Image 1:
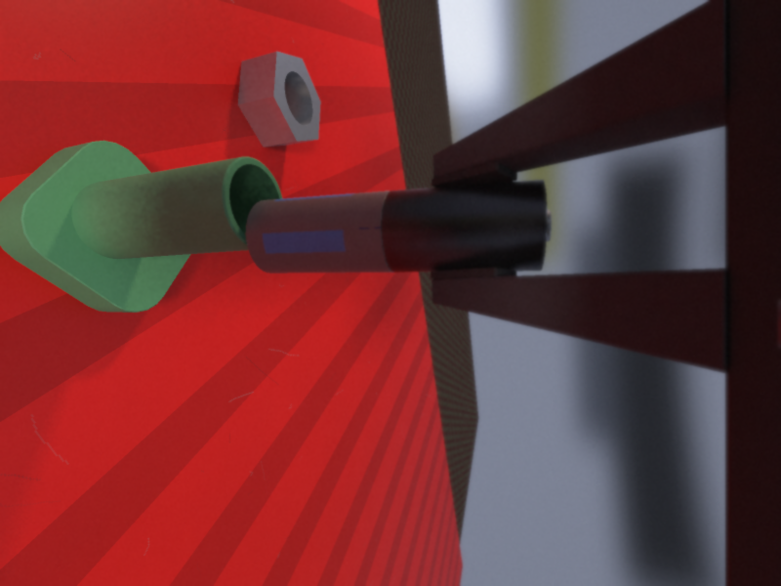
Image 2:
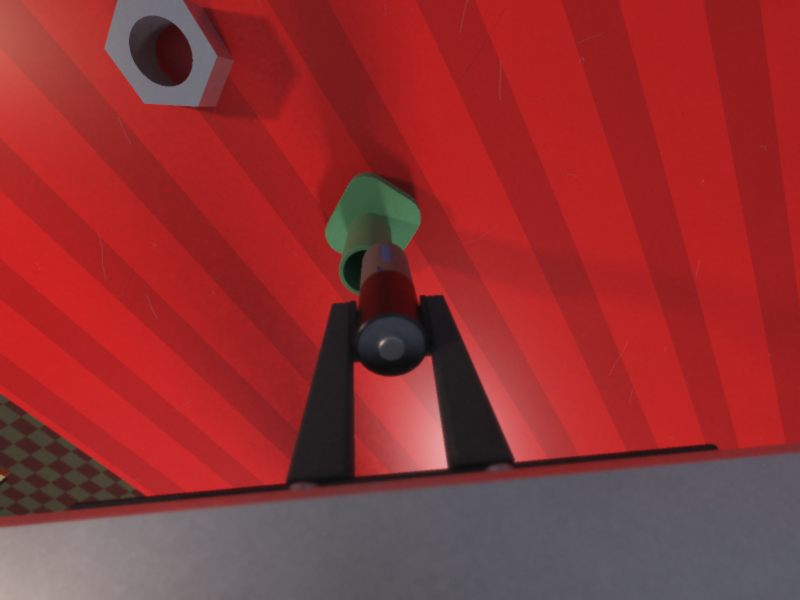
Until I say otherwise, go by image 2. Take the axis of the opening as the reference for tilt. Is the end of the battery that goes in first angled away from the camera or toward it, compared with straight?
away

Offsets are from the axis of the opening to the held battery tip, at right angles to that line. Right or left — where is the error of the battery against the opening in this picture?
Right

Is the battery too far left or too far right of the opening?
right

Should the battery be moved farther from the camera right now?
Yes

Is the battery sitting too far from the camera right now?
No
